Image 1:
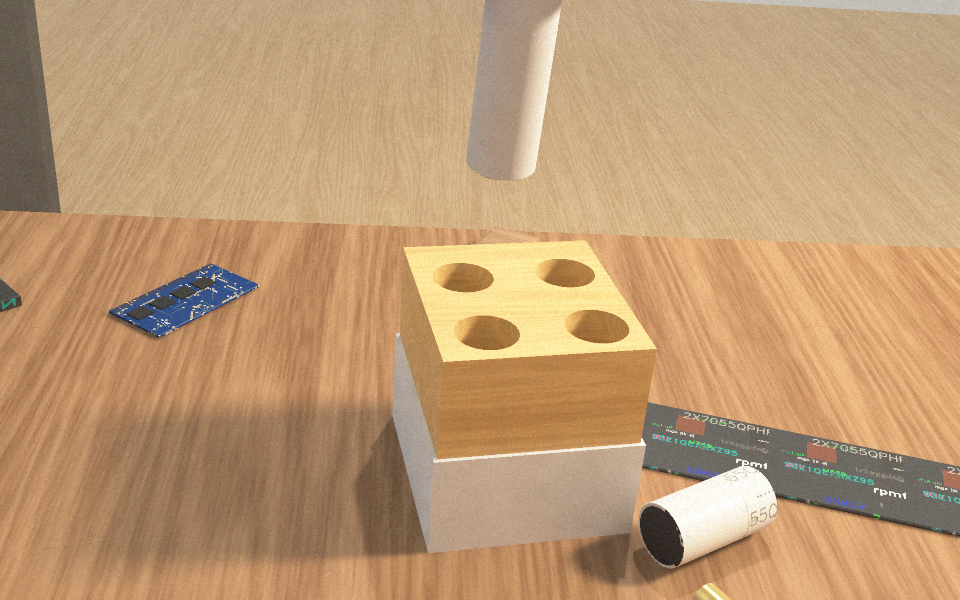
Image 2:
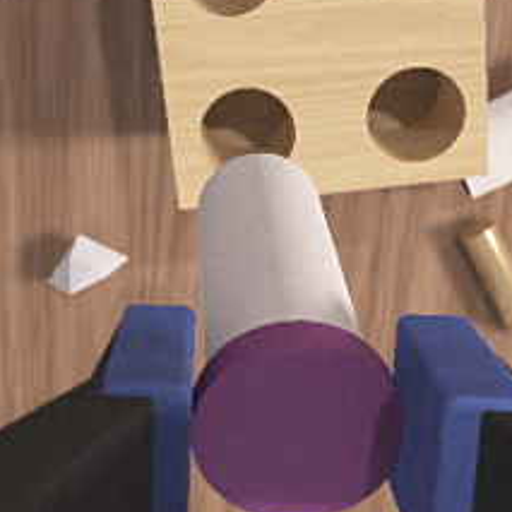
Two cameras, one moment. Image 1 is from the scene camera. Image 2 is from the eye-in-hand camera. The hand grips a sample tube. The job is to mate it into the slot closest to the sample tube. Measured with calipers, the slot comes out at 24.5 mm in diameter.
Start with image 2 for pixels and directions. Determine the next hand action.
Tilt the sample tube's back end 2° left and 5° toward the top of the picture, pivoting on its tip. Shift the sample tube 2 mm toward the bottom of the picture. Then slide it straight in.
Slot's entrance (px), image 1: (486, 332)
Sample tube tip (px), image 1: (500, 165)
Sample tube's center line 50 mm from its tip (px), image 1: (520, 24)
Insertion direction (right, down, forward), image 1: [-0.07, 0.87, 0.49]
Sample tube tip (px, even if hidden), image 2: (257, 208)
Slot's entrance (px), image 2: (247, 135)
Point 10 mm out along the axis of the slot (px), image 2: (248, 145)
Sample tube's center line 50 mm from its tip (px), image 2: (280, 337)
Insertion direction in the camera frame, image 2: [0.06, -0.36, 0.93]
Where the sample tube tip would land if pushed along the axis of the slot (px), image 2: (248, 126)
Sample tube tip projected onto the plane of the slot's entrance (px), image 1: (486, 329)
